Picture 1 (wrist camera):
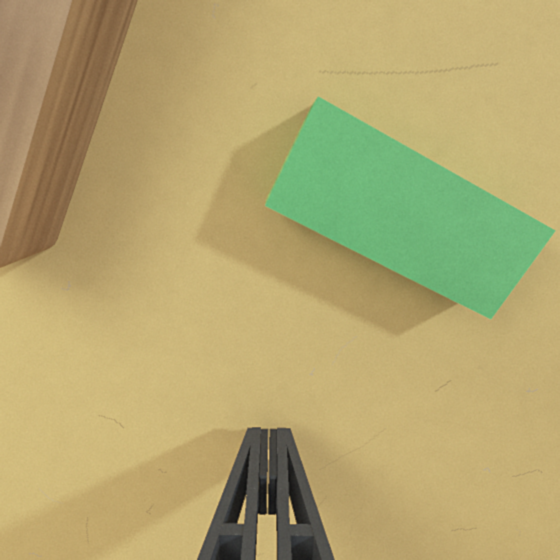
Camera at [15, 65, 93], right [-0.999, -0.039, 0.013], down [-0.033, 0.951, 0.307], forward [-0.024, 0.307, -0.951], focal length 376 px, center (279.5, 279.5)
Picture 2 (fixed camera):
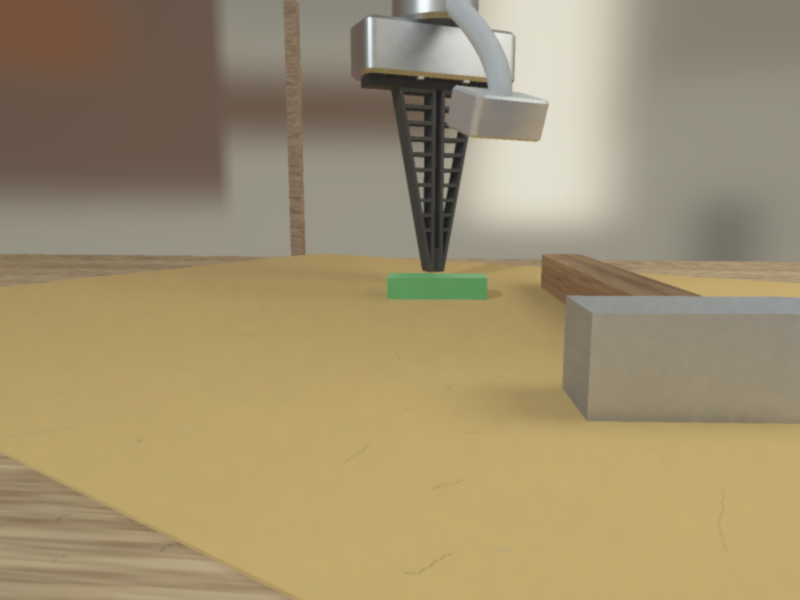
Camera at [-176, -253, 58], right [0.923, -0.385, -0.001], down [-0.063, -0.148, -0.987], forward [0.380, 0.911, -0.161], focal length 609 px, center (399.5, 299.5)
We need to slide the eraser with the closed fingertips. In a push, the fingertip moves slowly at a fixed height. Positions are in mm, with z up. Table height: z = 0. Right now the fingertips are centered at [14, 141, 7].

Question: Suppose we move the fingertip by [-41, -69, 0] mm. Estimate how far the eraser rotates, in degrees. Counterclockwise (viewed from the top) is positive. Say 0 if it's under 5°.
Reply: 37

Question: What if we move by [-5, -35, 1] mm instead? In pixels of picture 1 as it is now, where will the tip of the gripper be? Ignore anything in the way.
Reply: [292, 332]
